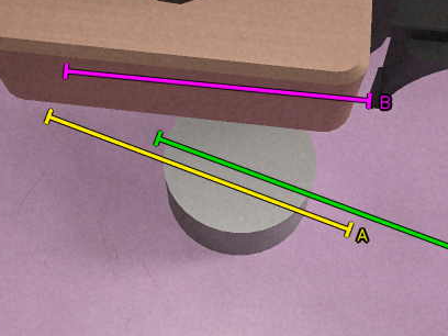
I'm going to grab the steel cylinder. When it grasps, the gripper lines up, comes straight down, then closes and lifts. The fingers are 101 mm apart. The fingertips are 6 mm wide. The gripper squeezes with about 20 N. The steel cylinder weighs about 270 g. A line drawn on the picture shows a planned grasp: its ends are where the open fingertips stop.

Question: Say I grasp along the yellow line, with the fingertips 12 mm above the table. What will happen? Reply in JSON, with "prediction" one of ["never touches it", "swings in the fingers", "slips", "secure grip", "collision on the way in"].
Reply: {"prediction": "secure grip"}
